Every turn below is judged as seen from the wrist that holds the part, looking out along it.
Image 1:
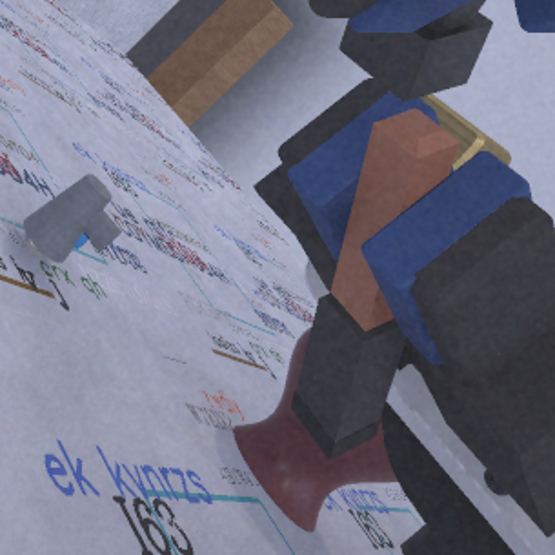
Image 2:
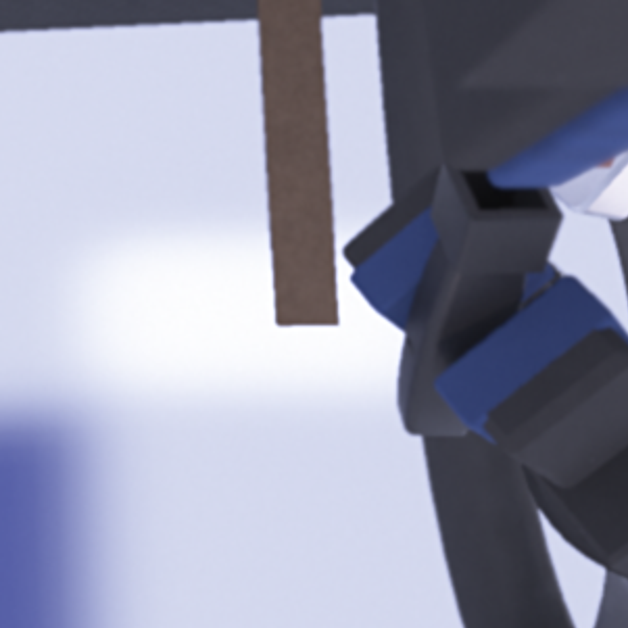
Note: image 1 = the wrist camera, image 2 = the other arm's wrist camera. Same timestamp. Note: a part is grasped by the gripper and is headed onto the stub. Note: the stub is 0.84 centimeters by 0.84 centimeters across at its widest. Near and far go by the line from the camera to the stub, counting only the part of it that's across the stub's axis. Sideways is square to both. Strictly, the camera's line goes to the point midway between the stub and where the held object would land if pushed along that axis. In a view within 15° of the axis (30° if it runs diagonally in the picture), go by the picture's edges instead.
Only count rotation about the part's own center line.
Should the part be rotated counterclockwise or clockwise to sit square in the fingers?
clockwise
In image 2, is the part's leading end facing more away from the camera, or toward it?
toward
